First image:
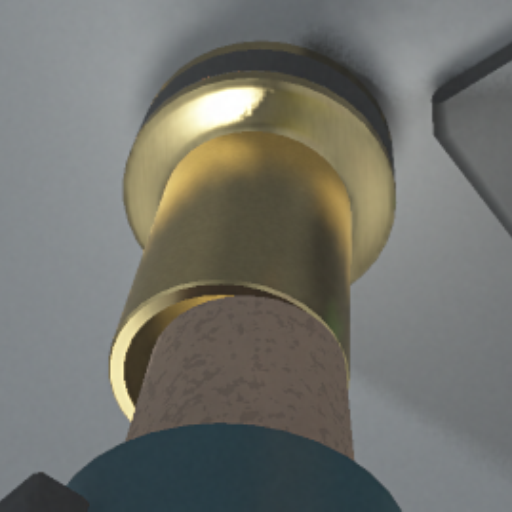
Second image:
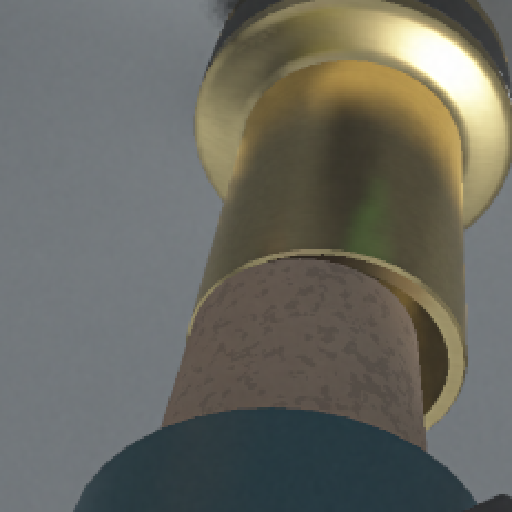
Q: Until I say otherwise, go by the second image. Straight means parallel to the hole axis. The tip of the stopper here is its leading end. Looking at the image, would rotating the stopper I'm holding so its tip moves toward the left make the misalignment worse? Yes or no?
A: Yes
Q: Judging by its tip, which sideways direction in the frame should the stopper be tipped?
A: Right
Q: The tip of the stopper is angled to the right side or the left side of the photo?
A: It is angled to the left side.
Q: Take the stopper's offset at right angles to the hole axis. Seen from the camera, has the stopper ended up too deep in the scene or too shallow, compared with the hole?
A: Too shallow
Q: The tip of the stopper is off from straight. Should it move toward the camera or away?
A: toward
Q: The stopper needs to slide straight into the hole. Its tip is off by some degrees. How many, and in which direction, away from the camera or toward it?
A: 1.5 degrees, away from the camera.
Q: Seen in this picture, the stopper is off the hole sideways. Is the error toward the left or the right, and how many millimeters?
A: Toward the left, 2.7 mm
